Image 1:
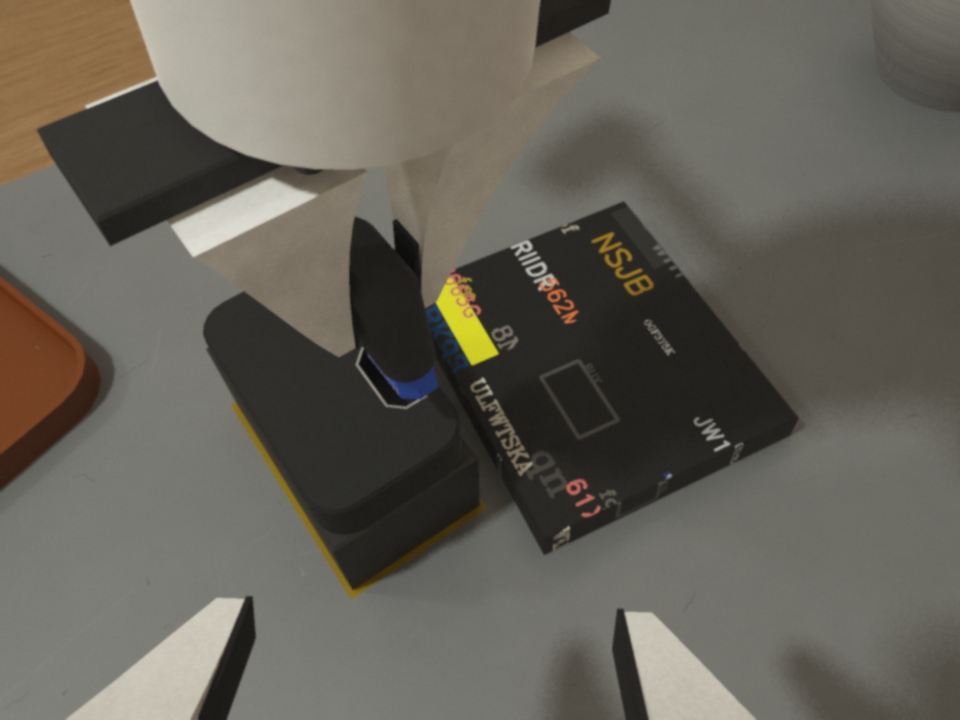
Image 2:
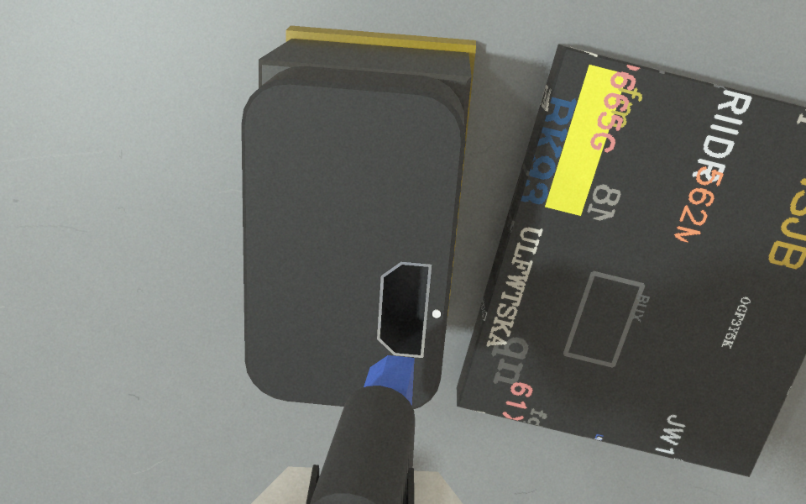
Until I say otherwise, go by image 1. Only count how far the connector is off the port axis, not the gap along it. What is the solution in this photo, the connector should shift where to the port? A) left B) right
A

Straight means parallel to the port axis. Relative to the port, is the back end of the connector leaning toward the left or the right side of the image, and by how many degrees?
Toward the left side, 3 degrees

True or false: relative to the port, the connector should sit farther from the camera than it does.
True

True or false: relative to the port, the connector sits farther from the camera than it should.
False

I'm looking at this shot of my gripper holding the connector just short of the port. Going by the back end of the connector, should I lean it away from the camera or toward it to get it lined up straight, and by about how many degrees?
Away from the camera, 2°

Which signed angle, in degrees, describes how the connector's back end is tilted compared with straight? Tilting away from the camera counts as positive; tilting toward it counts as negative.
-2°

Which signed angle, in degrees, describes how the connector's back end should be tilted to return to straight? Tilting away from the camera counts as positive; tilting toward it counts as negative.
+2°

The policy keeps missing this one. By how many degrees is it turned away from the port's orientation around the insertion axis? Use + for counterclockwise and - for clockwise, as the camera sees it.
2°

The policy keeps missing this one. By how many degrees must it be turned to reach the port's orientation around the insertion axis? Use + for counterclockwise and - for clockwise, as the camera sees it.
-2°
